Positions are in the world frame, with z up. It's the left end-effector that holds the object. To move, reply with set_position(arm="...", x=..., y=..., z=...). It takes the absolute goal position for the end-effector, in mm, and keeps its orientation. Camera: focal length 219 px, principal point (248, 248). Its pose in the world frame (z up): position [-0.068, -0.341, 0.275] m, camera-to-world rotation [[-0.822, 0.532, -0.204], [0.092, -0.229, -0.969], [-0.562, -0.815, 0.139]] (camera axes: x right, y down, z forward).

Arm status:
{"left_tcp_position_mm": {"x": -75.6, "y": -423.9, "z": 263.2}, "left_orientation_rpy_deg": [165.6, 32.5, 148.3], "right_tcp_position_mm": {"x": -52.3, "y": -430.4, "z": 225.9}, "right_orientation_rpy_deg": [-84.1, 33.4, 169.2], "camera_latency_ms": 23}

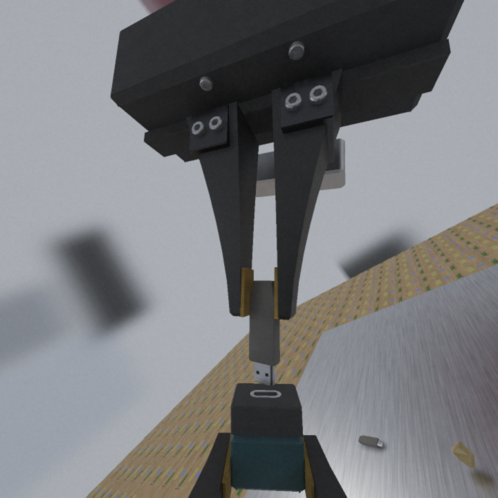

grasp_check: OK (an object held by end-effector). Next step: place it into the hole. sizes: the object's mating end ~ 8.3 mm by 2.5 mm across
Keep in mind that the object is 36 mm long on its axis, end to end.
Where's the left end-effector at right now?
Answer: {"x": -75.6, "y": -423.9, "z": 263.2}
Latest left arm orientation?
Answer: [165.6, 32.5, 148.3]
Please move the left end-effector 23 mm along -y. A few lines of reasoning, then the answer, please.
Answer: Now at {"x": -75.6, "y": -423.9, "z": 263.2}
Move by {"x": 0.0, "y": -23.0, "z": 0.0}
x: -75.6 + 0.0 = -75.6
y: -423.9 - 23.0 = -446.9
z: 263.2 + 0.0 = 263.2
=> set_position(arm="left", x=-75.6, y=-446.9, z=263.2)
